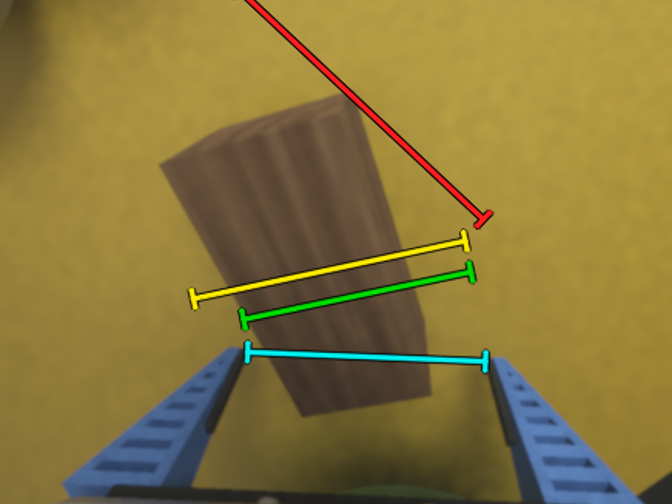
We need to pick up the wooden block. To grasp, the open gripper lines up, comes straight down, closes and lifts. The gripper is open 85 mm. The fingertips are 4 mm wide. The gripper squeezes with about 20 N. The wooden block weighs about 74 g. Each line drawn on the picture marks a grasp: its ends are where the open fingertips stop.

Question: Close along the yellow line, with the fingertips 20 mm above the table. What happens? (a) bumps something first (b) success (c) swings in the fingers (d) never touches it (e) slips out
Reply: b
